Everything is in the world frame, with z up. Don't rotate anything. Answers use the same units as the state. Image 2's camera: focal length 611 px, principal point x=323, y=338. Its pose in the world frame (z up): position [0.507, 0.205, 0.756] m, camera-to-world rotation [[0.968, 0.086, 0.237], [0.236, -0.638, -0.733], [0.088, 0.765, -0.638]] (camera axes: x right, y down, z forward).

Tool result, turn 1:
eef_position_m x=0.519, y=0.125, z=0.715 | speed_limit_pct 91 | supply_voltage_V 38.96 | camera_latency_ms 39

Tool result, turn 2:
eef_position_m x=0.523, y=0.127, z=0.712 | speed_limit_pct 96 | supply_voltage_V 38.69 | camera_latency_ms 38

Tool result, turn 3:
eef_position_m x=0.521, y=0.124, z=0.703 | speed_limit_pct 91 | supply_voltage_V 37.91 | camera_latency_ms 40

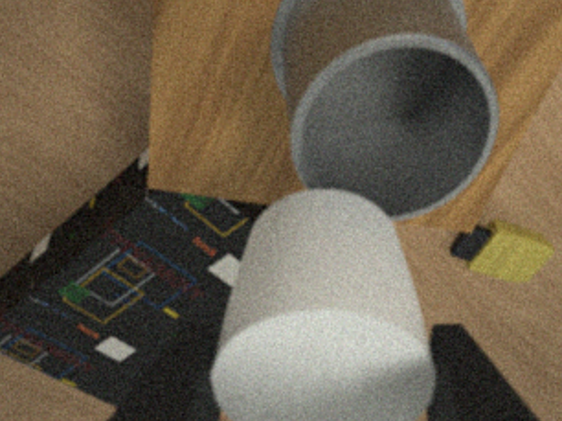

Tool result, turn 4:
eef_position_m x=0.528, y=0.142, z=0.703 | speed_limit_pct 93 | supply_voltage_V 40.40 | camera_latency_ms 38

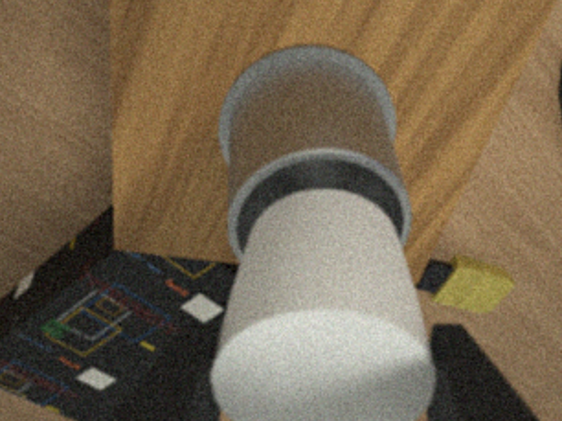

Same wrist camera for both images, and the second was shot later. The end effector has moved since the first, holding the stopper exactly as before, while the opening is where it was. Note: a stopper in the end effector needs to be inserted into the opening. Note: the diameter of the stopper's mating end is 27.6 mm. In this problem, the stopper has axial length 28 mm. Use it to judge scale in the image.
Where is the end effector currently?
x=0.528, y=0.142, z=0.703

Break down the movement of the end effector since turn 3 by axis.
x=0.007, y=0.018, z=0.000

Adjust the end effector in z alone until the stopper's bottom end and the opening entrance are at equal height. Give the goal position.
x=0.528, y=0.142, z=0.698
